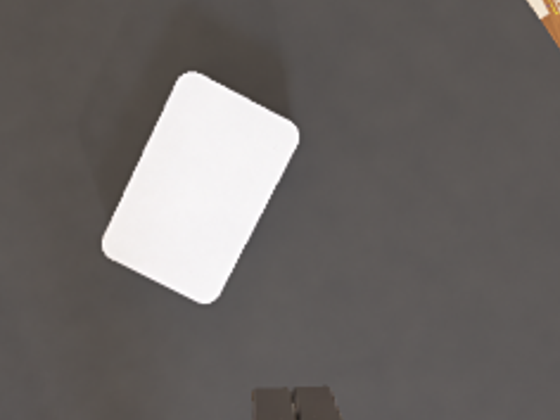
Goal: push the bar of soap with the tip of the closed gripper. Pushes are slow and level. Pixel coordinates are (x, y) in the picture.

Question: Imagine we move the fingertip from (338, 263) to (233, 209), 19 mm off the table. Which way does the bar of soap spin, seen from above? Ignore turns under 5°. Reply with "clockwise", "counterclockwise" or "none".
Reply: none
